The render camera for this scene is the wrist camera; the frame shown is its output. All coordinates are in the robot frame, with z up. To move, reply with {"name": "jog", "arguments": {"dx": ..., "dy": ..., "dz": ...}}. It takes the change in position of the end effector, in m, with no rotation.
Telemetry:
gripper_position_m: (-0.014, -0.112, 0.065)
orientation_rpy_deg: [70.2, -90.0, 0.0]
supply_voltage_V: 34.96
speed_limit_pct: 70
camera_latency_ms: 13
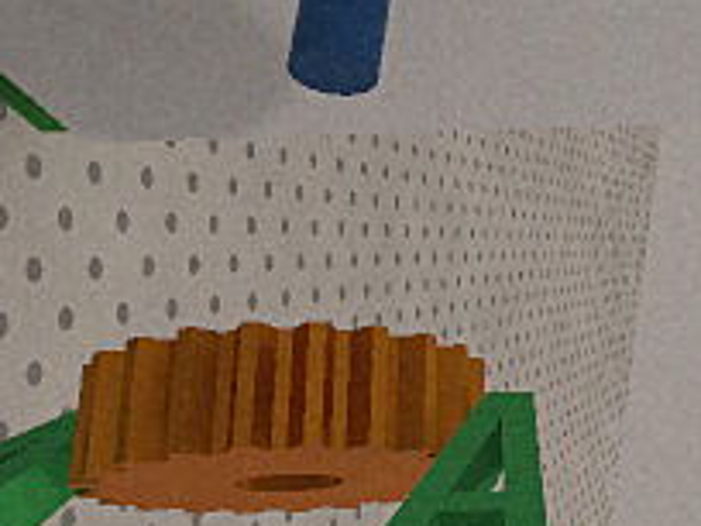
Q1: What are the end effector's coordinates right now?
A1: (-0.014, -0.112, 0.065)
